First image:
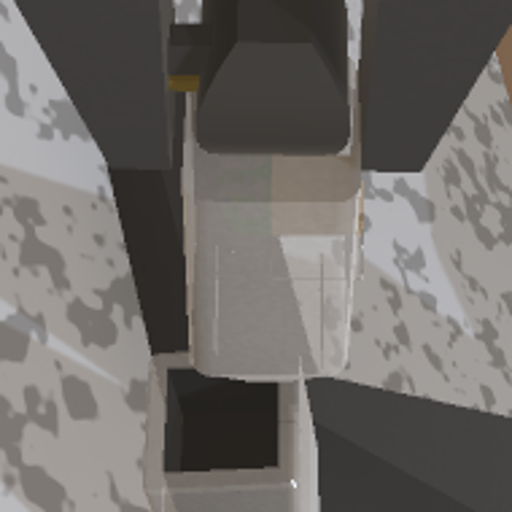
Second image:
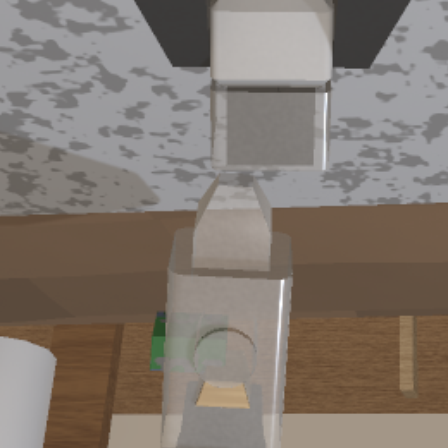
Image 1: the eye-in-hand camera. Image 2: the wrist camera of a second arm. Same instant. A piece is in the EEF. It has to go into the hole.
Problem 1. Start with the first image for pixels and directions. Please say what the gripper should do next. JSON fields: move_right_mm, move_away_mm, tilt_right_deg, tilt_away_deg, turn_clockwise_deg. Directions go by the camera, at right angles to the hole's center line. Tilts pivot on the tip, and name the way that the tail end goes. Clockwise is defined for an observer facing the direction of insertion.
{"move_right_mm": -5.8, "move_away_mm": -3.2, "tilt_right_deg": -7, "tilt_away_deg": -1, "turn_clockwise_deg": 0}

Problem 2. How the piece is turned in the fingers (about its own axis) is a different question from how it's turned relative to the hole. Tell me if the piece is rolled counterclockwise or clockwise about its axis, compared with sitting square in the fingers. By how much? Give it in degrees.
0°
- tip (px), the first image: (268,361)
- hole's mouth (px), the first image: (222,416)
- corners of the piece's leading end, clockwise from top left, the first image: (246,341), (290,341), (290,381), (245,380)
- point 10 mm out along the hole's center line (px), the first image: (208,368)
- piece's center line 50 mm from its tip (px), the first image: (274,22)
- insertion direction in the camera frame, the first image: [0.08, 0.63, 0.77]
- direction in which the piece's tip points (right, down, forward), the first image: [-0.03, 0.67, 0.74]
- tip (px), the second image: (236,179)
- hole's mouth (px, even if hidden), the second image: (270,145)
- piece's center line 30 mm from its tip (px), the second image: (224,382)
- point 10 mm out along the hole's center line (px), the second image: (269,210)
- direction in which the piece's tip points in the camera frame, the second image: [0.06, -0.98, -0.21]
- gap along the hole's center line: 2.6 mm
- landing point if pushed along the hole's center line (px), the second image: (236,162)
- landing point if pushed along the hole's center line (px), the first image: (271,373)
